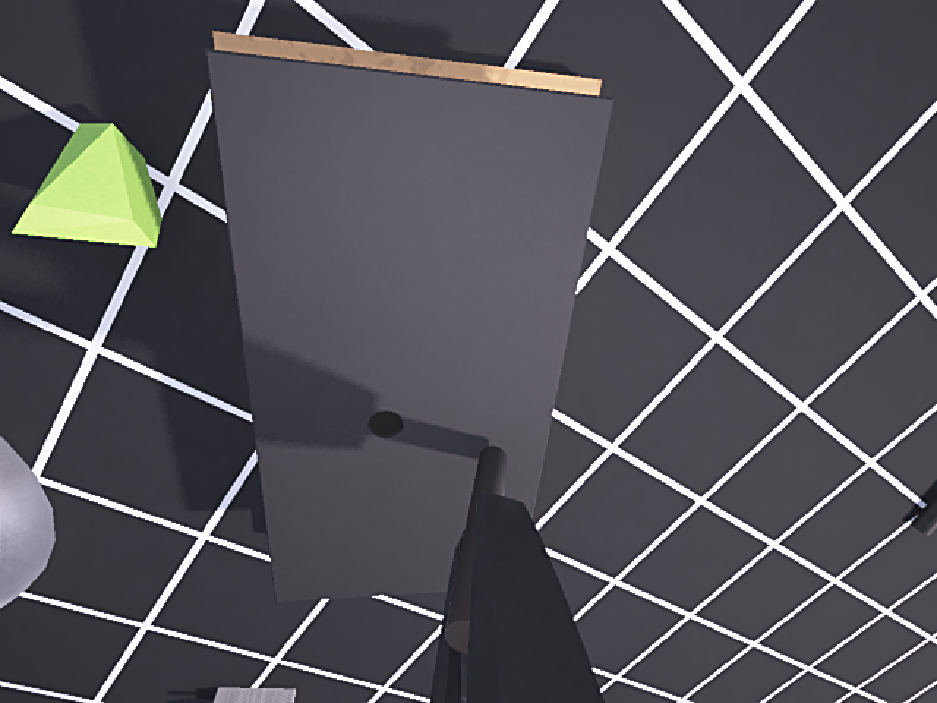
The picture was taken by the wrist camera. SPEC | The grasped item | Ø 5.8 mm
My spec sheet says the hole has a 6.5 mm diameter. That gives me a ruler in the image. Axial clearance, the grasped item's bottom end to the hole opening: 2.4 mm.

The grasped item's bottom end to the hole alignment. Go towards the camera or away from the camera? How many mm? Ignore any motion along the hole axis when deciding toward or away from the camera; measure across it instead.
towards, 10 mm

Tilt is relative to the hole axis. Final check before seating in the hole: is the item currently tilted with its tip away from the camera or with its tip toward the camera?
It is tilted with its tip 7° away from the camera.

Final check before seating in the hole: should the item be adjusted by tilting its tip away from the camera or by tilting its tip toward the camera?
It should be adjusted by tilting its tip 7° toward the camera.

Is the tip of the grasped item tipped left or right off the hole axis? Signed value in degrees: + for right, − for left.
15

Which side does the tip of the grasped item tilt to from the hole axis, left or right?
right

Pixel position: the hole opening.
(386, 425)

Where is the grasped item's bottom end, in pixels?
(493, 458)

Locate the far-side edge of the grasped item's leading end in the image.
(493, 470)

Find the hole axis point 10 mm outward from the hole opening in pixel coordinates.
(384, 457)

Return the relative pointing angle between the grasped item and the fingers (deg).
8°

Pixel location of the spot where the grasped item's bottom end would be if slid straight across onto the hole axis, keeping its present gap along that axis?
(385, 432)

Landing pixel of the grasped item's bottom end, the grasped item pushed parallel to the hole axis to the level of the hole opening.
(491, 451)
